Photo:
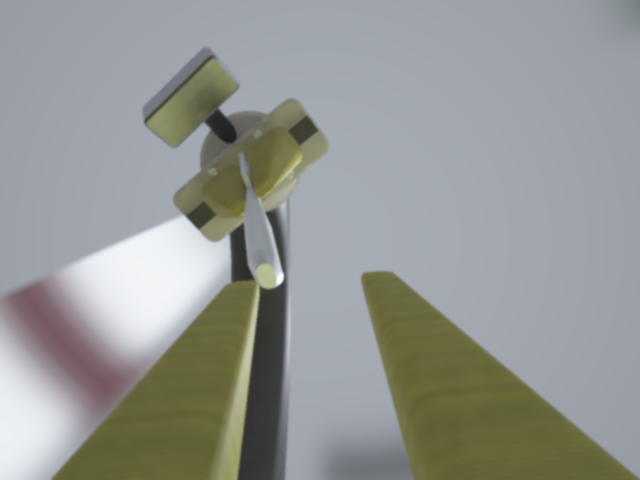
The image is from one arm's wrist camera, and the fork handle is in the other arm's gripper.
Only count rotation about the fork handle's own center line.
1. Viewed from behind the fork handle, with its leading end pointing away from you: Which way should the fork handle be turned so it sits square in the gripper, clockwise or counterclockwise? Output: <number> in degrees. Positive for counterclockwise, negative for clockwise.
-17.8

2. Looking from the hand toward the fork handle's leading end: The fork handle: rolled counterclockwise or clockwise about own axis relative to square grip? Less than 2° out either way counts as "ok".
counterclockwise
